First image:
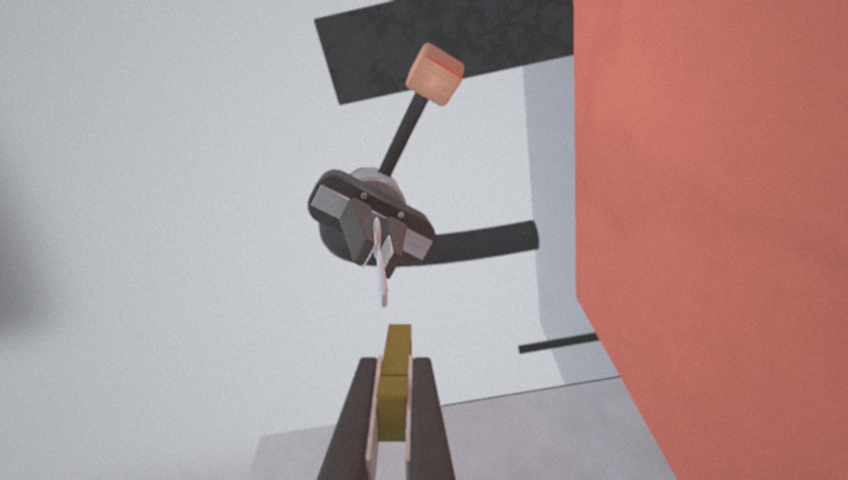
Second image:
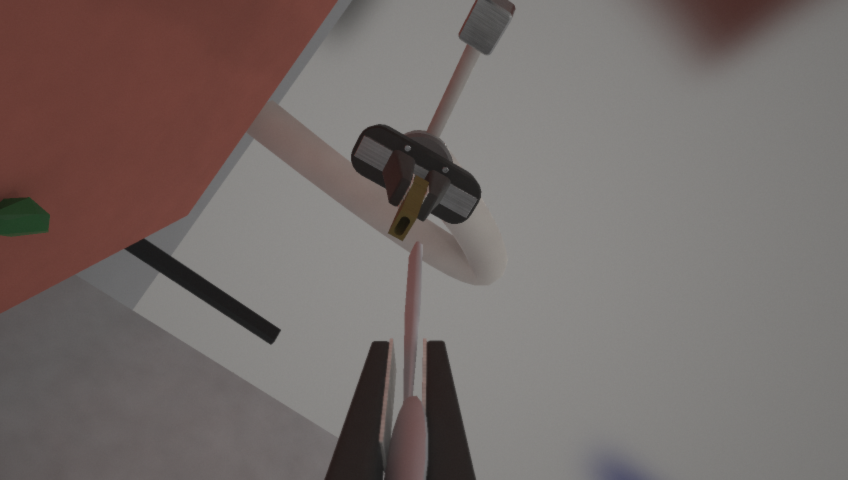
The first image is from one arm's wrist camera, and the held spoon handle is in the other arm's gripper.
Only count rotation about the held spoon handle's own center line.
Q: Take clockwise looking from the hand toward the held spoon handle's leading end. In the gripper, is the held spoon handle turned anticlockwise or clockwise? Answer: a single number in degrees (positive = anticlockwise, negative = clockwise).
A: -26
